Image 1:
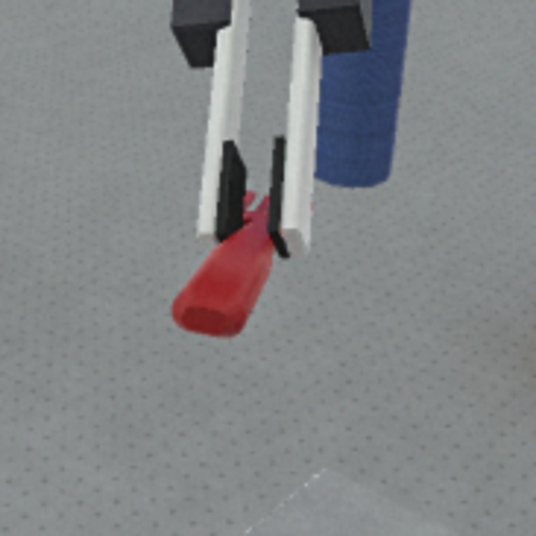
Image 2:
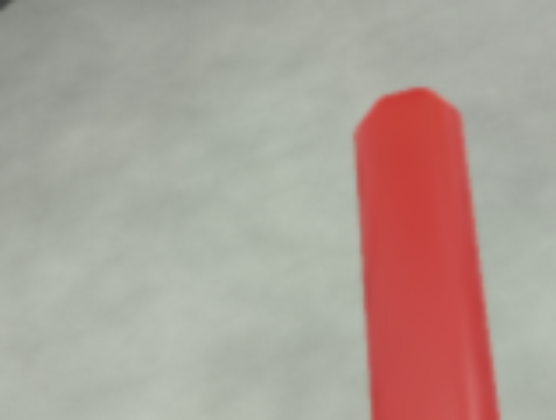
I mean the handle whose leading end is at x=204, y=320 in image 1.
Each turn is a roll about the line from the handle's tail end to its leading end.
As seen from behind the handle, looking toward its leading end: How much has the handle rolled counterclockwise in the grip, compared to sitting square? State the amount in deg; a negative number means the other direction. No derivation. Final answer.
+15
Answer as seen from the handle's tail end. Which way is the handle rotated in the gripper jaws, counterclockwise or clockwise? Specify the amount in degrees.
15° counterclockwise
